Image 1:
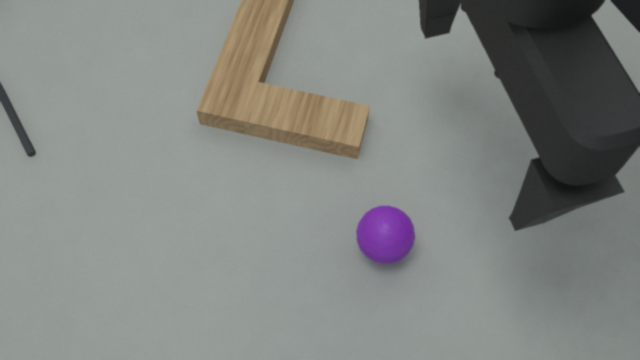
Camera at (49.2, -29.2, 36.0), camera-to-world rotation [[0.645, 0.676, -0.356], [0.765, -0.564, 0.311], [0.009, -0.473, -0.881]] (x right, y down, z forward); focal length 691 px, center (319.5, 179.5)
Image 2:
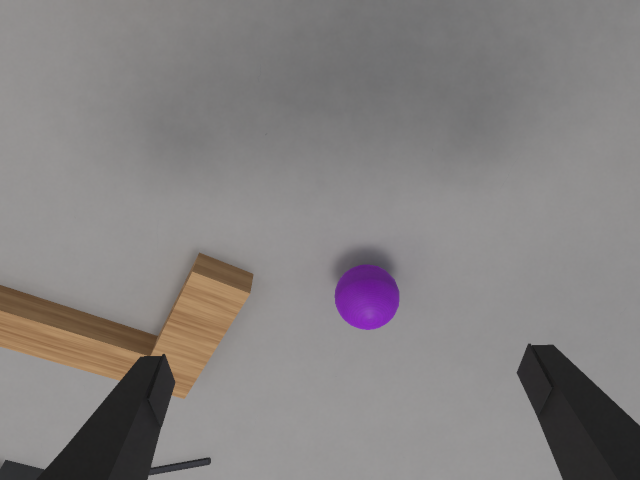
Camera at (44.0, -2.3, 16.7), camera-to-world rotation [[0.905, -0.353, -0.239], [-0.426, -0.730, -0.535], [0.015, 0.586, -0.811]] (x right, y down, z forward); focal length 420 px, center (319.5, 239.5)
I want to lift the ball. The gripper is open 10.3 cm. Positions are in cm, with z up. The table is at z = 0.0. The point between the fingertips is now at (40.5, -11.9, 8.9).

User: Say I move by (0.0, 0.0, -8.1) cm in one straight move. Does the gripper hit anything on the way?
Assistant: No.

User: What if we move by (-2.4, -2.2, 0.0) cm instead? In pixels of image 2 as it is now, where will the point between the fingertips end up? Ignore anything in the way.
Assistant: (304, 420)
